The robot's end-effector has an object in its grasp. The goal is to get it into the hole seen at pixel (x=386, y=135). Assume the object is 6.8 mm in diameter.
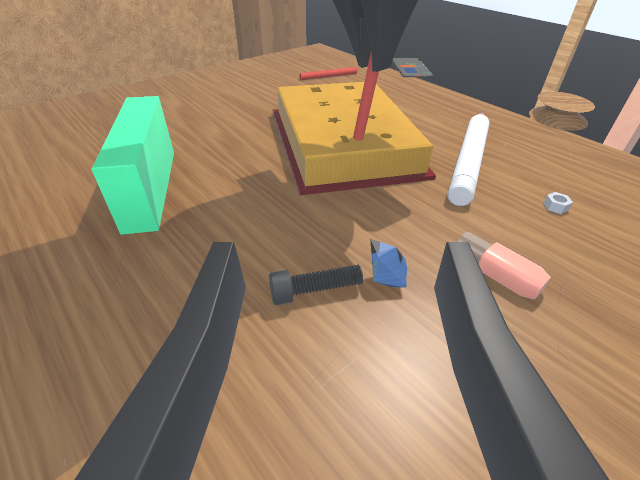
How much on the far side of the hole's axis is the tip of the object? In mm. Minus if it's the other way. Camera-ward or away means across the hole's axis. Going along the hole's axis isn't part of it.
-15.3
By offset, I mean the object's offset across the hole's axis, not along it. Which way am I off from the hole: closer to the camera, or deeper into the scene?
Closer to the camera.
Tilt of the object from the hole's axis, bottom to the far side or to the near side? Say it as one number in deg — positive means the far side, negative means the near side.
2
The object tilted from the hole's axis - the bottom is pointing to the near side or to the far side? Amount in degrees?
2° to the far side
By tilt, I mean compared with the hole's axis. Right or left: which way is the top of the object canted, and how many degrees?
Right, 7 degrees
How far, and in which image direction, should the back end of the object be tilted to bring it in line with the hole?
7° to the left
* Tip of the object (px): (358, 138)
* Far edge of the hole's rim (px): (386, 132)
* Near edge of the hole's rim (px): (385, 137)
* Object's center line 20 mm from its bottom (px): (364, 108)
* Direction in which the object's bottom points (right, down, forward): [-0.14, 0.70, 0.70]
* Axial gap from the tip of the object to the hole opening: 3.9 mm
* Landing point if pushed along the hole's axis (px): (357, 143)
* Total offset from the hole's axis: 23.7 mm
